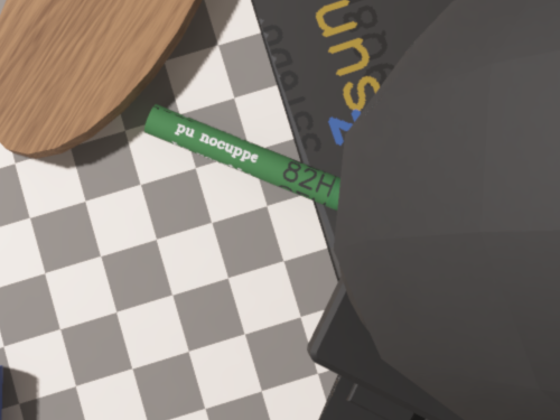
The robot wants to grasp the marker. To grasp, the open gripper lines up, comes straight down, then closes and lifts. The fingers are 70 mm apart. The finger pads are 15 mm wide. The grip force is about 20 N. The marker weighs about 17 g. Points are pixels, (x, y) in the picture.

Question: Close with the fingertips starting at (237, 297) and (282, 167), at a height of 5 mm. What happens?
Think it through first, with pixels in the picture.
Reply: Way in: a finger hits the marker at (268, 159).
Answer: A finger hits the marker on the way in.
